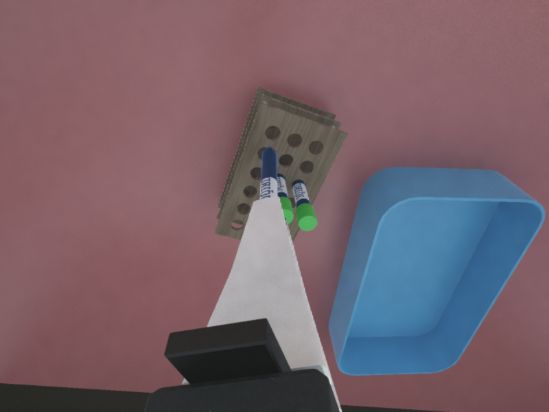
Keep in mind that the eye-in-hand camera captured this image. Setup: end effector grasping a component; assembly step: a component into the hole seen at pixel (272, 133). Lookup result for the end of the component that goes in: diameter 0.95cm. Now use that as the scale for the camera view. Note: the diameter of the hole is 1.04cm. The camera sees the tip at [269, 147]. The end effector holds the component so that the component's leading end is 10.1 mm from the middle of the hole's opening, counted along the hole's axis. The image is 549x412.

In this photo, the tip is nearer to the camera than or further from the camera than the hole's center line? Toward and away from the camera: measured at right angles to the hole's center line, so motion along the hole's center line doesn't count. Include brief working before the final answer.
Tip at [269, 147], hole at [272, 133]
Gap along the axis ≈ 10.1 mm
Pushed straight in, it lands at [268, 141]
Its miss has a component of 7.6 px further from the camera
Scale that way ≈ 1.4 px/mm
Offset = 7.6 / 1.4 = 5.4 mm
Answer: Further
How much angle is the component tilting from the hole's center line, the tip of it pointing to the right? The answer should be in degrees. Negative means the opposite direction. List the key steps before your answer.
Tip at [269, 147]
50 mm back along its center line: [268, 193]
If it were straight, that would be at [275, 186]
The difference has a component of 7.4 px to the left
At about 1.87 px/mm, that's 7.4 / 1.87 = 4.0 mm
Its rear end leans asin(4.0 / 50) = 5° that way, so its tip points to the right
Answer: +5
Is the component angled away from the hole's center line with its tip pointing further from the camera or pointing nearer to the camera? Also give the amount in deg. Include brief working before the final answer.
Tip at [269, 147]
50 mm back along its center line: [268, 193]
If it were straight, that would be at [275, 186]
The difference has a component of 5.8 px further from the camera
At about 1.61 px/mm, that's 5.8 / 1.61 = 3.6 mm
Its rear end leans asin(3.6 / 50) = 4° that way, so its tip points nearer to the camera
Answer: Nearer, 4°
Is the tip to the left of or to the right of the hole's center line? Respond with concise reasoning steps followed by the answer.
Tip at [269, 147], hole at [272, 133]
Gap along the axis ≈ 10.1 mm
Pushed straight in, it lands at [268, 141]
Its miss has a component of 5.3 px to the left
Scale that way ≈ 1.49 px/mm
Offset = 5.3 / 1.49 = 3.6 mm
Answer: Left
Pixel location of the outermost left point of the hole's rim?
[265, 134]
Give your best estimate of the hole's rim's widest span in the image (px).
16 px
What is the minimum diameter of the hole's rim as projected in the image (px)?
15 px
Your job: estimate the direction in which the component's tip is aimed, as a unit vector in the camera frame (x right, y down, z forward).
[0.00, -0.62, 0.78]
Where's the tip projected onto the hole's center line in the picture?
[273, 139]
